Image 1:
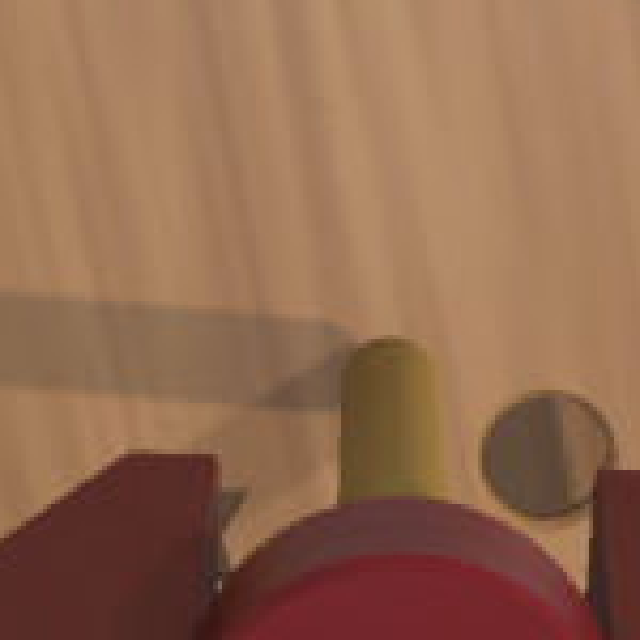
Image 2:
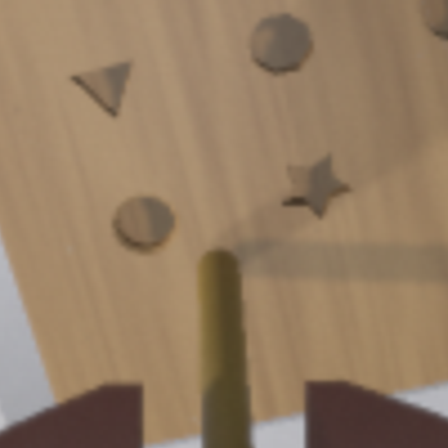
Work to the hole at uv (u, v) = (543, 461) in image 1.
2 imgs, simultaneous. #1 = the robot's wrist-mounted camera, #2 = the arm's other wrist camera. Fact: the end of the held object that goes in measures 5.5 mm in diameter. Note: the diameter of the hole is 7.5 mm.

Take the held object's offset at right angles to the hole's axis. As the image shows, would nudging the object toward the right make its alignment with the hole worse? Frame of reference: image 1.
No
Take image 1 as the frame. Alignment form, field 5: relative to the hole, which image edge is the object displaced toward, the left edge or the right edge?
Left edge
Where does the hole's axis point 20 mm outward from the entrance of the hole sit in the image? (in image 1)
(558, 538)
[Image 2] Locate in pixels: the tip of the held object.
(218, 265)
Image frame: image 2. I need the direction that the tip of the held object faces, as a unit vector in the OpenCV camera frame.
[0.06, -0.44, 0.90]
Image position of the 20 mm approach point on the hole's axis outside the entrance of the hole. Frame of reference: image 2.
(145, 300)
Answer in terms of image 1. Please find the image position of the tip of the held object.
(390, 380)
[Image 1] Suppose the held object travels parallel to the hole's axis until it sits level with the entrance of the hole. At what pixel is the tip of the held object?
(390, 373)
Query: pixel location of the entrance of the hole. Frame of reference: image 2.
(146, 225)
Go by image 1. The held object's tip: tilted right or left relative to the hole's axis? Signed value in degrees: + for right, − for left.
-1
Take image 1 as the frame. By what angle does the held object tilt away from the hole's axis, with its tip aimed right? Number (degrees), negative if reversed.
-1
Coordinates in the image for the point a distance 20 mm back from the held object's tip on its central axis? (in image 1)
(392, 463)
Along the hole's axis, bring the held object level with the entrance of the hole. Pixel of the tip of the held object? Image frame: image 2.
(218, 257)
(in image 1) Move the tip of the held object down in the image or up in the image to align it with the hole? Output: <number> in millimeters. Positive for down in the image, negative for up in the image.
5.2
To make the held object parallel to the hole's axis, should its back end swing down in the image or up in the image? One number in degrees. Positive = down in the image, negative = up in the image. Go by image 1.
-2
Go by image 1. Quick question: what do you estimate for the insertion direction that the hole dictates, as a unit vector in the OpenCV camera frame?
[0.04, -0.30, 0.95]
